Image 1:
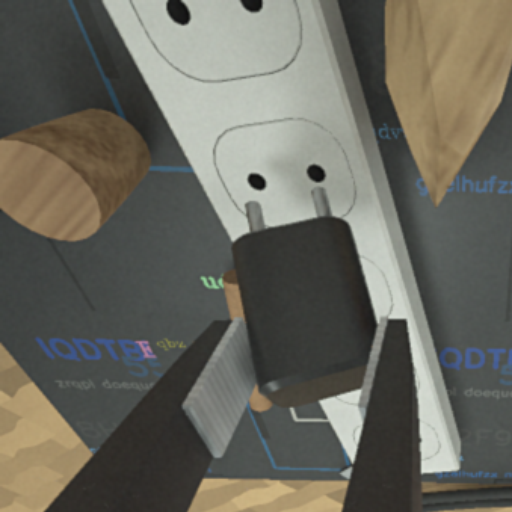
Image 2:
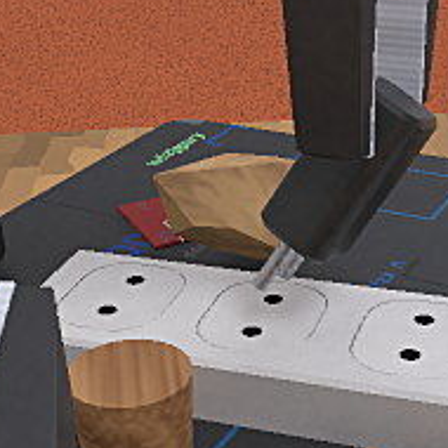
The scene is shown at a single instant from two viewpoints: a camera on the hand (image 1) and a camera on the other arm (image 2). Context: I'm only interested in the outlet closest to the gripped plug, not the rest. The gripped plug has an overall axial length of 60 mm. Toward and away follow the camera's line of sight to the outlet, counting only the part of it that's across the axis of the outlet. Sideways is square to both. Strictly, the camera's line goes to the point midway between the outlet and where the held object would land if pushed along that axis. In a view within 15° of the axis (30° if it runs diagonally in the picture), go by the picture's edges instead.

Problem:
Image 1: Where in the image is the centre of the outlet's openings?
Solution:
(286, 177)
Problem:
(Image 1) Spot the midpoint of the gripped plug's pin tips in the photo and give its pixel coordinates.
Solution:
(285, 197)
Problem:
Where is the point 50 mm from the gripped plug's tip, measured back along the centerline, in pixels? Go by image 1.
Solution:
(321, 351)
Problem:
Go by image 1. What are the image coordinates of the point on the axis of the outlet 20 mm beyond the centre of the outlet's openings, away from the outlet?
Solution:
(265, 207)
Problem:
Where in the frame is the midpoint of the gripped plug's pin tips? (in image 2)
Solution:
(271, 281)
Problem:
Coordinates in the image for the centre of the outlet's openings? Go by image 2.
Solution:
(262, 314)
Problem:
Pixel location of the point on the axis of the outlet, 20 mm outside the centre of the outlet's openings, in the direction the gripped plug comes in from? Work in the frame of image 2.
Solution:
(260, 250)
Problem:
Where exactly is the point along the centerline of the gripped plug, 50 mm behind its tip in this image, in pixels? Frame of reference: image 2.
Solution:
(376, 130)
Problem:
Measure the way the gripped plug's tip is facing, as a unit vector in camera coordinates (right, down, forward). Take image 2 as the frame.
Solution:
[-0.53, 0.74, 0.41]
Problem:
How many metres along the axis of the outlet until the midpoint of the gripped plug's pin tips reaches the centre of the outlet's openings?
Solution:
0.010 m
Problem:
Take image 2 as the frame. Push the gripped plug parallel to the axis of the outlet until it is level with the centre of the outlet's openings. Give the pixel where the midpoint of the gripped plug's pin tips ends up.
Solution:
(271, 312)
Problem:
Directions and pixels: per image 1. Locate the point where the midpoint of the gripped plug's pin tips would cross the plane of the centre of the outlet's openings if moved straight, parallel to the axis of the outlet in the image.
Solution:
(295, 183)
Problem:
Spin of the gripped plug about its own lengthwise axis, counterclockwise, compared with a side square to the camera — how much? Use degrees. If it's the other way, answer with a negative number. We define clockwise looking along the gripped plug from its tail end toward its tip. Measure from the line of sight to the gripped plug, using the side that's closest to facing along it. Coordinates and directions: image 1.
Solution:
9
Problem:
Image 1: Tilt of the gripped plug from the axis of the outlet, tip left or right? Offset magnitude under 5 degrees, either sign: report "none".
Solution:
Left
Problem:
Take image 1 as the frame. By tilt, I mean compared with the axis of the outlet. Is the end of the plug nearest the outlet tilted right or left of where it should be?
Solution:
left
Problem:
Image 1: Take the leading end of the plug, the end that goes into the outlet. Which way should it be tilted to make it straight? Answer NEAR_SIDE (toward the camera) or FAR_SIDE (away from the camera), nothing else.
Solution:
FAR_SIDE
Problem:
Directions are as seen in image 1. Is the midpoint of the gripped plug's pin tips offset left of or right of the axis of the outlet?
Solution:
Right
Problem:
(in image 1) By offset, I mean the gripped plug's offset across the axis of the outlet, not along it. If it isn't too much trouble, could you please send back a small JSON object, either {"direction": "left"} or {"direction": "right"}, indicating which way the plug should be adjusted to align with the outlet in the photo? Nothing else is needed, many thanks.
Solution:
{"direction": "left"}
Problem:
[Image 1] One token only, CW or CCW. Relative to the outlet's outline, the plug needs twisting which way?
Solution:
CCW
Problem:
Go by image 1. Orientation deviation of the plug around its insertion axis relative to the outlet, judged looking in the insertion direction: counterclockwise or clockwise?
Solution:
clockwise
